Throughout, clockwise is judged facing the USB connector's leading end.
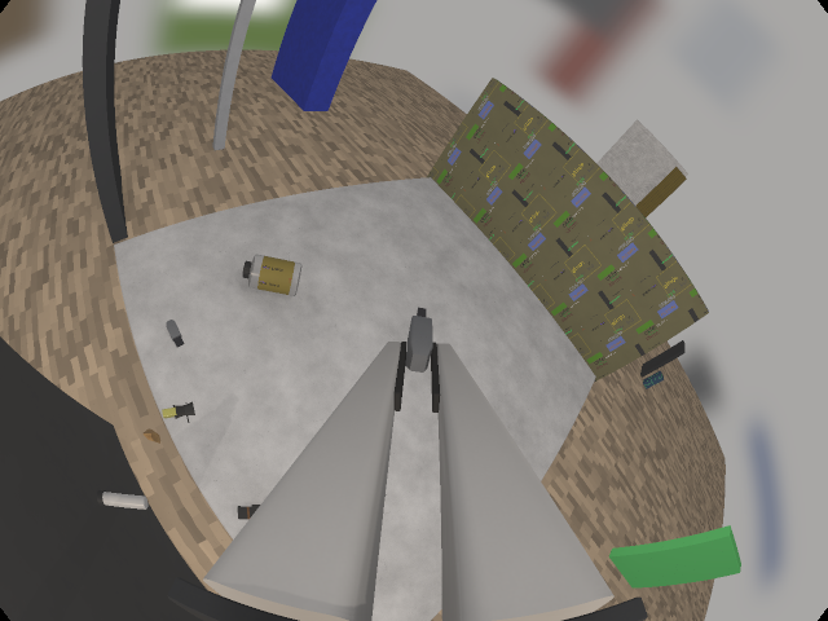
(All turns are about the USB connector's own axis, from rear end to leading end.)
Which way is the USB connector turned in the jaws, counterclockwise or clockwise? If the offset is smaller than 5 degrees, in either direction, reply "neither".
counterclockwise
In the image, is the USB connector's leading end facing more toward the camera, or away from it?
away
